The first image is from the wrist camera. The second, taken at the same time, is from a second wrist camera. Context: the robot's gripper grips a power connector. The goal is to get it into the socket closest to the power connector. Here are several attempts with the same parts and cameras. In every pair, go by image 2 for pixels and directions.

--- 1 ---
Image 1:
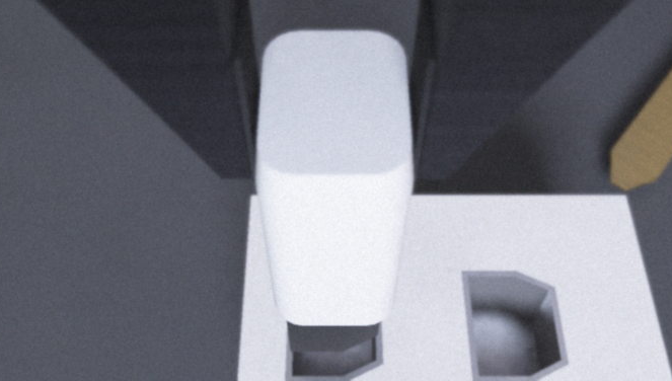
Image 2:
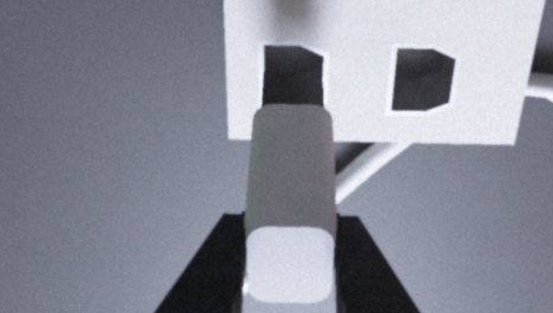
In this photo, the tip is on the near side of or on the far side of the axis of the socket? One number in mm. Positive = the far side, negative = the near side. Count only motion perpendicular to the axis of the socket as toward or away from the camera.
0.0
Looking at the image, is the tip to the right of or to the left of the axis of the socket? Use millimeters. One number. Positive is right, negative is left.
0.0
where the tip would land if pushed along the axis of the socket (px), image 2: (293, 78)

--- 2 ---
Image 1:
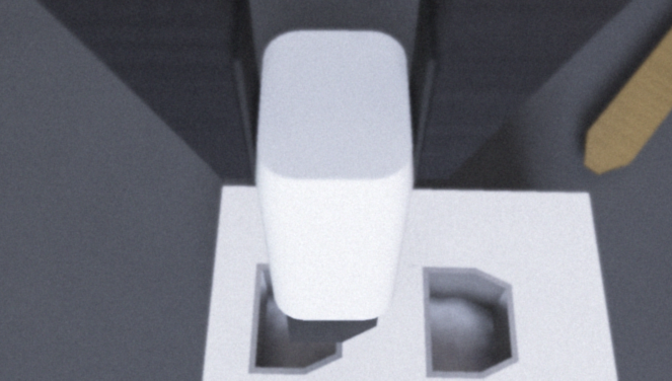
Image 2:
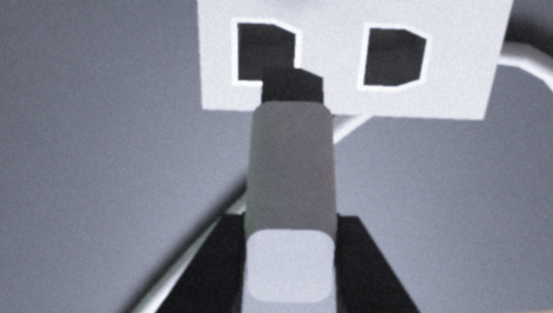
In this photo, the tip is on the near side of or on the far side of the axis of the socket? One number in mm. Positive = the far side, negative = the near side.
0.0
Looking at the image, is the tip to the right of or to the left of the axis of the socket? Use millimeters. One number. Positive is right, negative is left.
6.5
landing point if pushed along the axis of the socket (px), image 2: (293, 54)

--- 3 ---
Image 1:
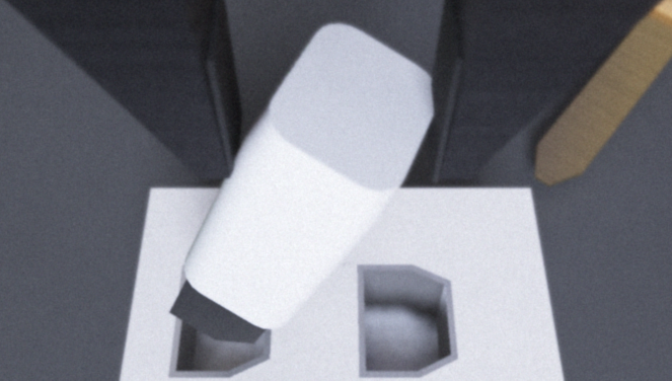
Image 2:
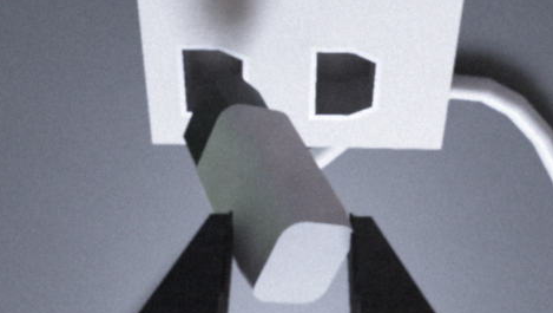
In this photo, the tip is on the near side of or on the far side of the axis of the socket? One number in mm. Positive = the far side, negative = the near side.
-0.7
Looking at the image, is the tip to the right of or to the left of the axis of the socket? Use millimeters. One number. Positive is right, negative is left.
2.7
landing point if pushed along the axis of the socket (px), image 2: (225, 81)

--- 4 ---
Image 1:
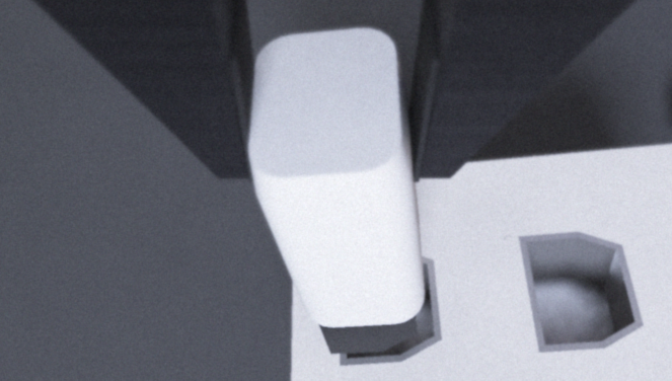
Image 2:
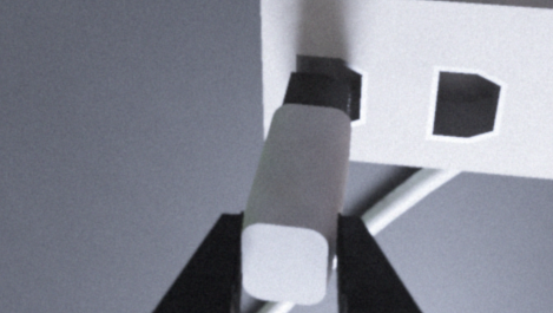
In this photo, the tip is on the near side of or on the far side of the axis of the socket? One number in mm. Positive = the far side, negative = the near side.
1.2
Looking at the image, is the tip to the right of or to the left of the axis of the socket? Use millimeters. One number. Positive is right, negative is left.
-2.0
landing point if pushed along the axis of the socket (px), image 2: (321, 97)

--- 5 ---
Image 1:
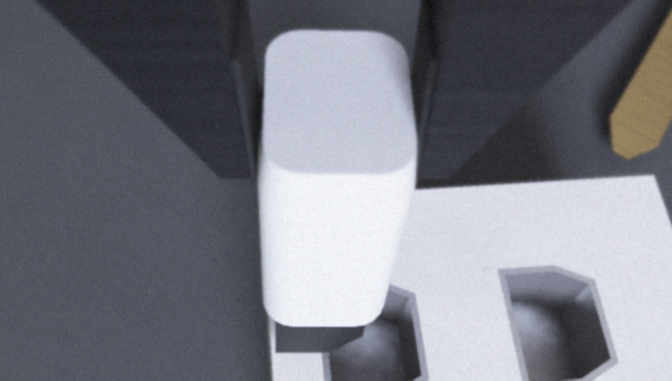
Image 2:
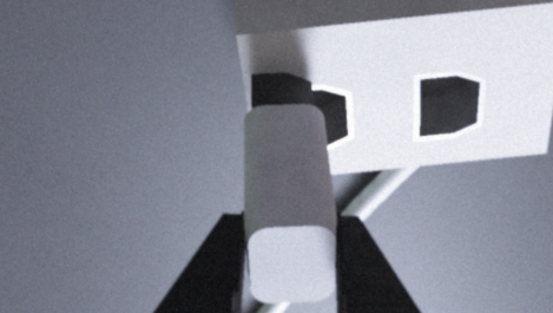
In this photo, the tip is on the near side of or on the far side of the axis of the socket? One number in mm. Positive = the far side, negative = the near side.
-6.5
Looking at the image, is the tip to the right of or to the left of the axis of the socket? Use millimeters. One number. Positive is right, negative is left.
-8.0
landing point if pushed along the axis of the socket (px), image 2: (281, 100)
